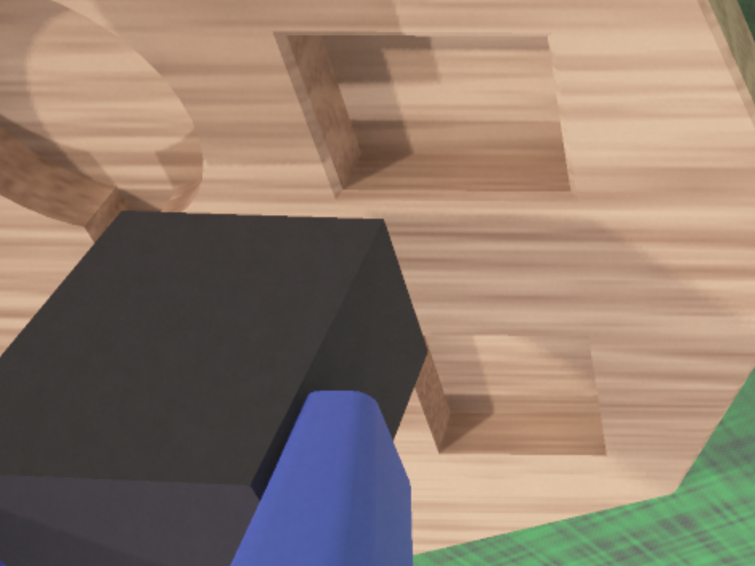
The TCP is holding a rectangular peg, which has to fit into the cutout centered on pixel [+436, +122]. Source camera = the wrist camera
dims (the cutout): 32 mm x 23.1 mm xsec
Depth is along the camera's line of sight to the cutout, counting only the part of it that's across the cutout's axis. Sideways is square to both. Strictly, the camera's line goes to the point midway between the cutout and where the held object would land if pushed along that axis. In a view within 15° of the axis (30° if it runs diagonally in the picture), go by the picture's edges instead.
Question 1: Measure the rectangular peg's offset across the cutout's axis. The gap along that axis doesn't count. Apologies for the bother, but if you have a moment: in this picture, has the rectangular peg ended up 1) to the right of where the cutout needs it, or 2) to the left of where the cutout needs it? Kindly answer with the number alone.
2
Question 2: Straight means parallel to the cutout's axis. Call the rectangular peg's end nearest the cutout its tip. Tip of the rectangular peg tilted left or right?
Right
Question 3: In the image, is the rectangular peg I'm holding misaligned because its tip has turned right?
Yes
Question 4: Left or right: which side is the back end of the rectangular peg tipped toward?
Left
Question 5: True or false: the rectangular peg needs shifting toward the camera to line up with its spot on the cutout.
True
